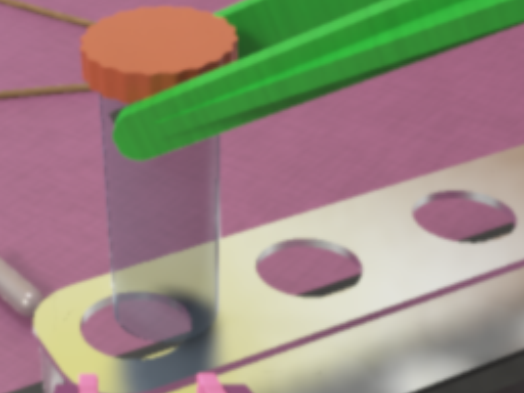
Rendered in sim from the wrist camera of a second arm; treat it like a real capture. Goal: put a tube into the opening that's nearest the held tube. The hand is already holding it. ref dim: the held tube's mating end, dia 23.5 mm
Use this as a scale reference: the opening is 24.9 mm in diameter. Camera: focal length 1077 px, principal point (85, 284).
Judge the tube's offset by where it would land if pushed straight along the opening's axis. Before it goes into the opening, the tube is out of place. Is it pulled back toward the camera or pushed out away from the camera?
Pushed out
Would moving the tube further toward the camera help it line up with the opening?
Yes
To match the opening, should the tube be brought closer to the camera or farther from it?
Closer
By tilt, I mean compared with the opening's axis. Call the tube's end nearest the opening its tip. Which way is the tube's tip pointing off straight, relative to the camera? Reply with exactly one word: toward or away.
away
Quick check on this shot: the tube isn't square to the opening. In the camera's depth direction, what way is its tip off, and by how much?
Away from the camera, 3°
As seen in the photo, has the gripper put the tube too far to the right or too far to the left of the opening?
It has put it too far to the right.
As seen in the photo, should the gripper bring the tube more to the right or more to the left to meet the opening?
It should bring it more to the left.
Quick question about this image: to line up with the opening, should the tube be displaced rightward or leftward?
It should be displaced leftward.
